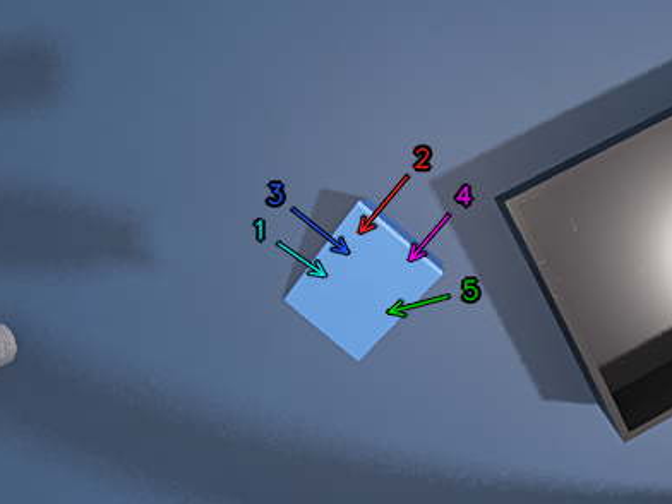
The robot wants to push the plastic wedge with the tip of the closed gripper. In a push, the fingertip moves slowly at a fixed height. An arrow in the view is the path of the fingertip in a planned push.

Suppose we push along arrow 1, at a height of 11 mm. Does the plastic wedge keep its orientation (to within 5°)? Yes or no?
No
